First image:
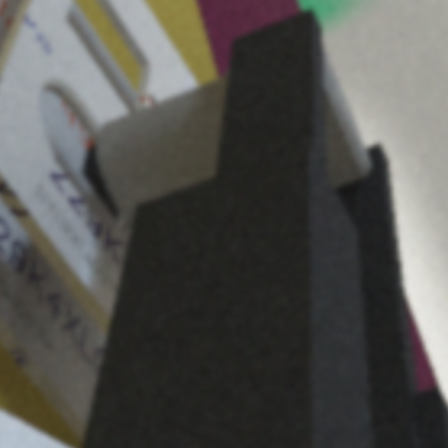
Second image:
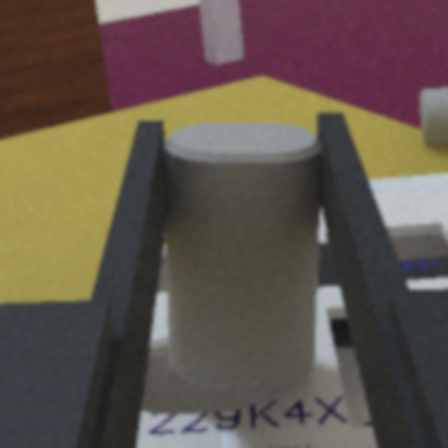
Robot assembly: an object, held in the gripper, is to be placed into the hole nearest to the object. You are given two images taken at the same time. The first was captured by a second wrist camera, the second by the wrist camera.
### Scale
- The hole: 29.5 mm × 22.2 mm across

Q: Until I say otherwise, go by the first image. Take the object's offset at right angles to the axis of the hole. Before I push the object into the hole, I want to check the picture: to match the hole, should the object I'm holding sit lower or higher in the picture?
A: higher

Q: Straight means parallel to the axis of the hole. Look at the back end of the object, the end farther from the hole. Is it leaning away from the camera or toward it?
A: Away

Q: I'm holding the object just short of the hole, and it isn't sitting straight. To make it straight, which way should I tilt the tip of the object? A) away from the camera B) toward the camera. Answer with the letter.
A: A
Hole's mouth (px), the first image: x=88, y=155
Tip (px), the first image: x=125, y=190
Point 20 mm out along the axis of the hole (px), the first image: x=185, y=108
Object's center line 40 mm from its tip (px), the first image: x=334, y=110
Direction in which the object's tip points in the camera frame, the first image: [-0.92, 0.37, 0.13]
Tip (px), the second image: x=241, y=362
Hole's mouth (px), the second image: x=200, y=369
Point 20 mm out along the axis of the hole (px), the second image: x=188, y=273
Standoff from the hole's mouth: 0.34 cm
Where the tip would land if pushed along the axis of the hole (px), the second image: x=243, y=378
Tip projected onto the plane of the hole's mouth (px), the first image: x=108, y=197
